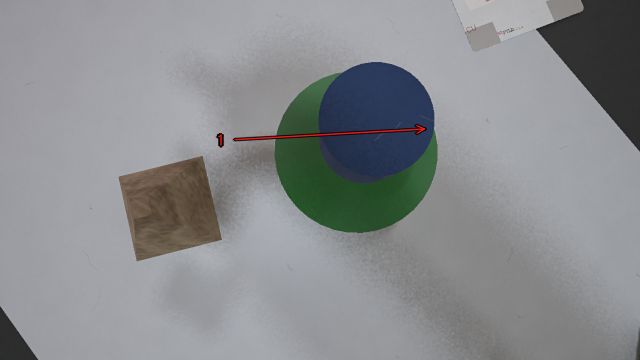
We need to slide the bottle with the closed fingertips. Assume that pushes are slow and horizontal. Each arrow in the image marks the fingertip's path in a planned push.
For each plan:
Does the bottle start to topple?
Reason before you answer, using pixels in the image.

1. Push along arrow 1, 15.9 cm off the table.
Center of mass: (346, 165)
Path: (234, 139) to (424, 129)
The push is 15.9 cm up, and the edge of the base is 3.1 cm past the center of mass.
Tipping takes table friction over about 0.2, and most tables have more.
Answer: Yes.
